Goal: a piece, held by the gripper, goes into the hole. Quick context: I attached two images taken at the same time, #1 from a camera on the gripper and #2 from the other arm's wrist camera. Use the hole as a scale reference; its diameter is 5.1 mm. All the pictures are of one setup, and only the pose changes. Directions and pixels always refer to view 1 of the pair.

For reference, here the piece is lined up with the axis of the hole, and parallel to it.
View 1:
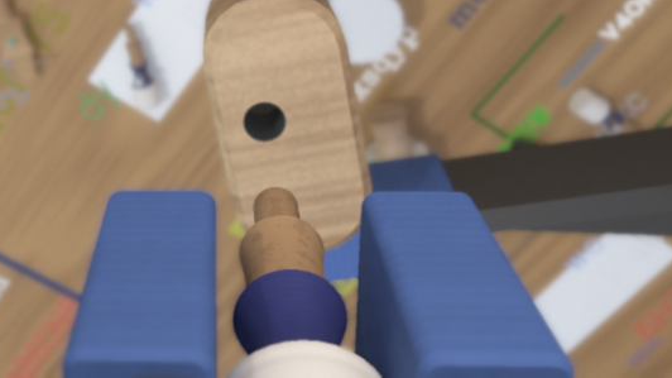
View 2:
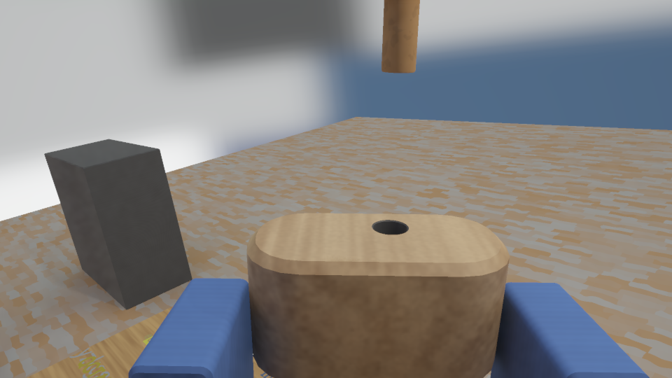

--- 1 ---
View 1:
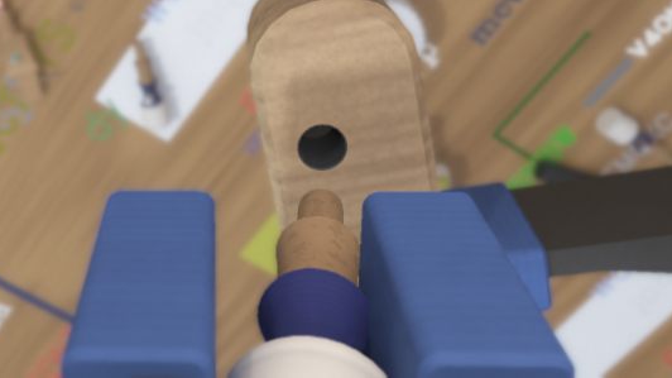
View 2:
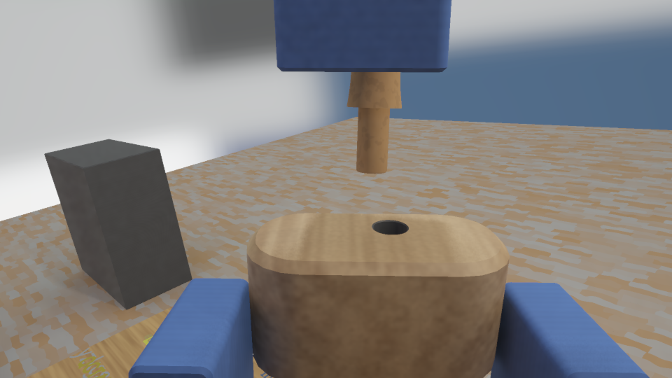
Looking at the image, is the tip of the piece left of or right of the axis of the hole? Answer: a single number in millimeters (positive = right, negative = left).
-1.8
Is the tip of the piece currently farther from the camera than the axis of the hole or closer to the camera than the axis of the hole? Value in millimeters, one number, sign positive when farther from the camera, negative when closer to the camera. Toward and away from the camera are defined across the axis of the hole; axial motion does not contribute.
+2.8
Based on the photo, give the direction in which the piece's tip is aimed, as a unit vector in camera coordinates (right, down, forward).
[0.17, -0.27, 0.95]
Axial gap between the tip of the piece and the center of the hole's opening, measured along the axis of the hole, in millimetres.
8.0 mm

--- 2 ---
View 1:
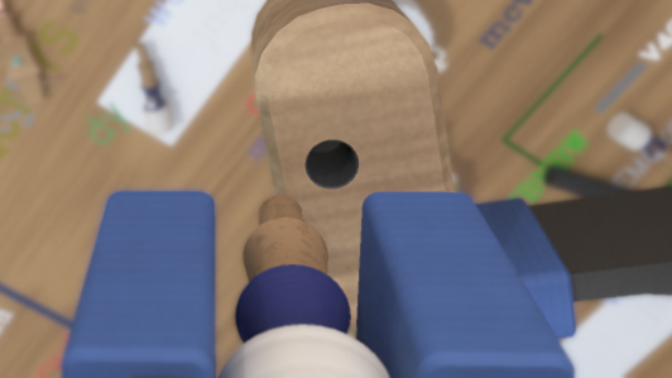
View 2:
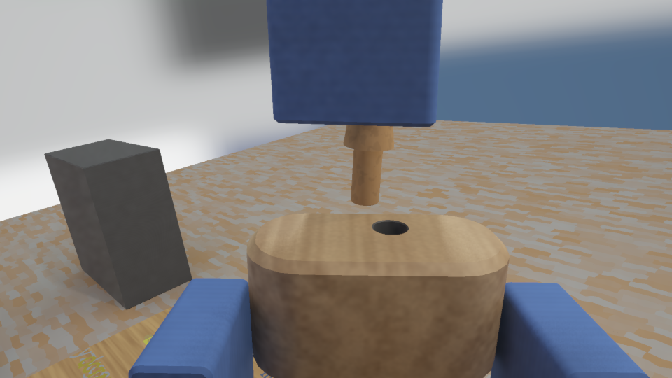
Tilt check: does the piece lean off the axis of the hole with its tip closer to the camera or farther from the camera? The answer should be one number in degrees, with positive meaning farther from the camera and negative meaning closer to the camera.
+2
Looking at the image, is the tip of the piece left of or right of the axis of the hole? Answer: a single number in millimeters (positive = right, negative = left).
-6.1
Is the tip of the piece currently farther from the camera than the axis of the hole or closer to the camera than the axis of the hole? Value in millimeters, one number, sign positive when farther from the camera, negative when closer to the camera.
+3.4
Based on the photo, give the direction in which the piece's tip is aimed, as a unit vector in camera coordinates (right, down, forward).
[0.05, -0.22, 0.97]
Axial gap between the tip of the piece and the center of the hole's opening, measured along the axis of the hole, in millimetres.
1.8 mm
